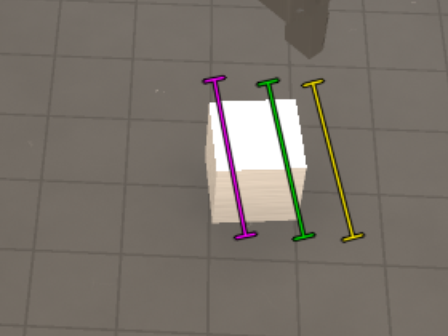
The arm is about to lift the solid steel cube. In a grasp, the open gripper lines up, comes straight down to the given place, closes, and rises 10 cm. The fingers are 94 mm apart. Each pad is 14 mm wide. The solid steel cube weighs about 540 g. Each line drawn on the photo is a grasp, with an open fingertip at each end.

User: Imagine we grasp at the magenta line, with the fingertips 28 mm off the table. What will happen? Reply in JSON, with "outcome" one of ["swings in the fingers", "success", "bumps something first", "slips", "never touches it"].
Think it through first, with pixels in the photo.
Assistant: Open fingertips: [214, 79] and [245, 235]
Way in: clear.
The fingers overlap it by 13 mm from their tips.
Width at the pads: 41 mm
Once gripped, the pads press on it head-on.
Weight: about 540 g
Center of mass: [253, 161], 13 mm horizontally from the middle of where it's gripped
The pads can hold that.
Answer: {"outcome": "success"}
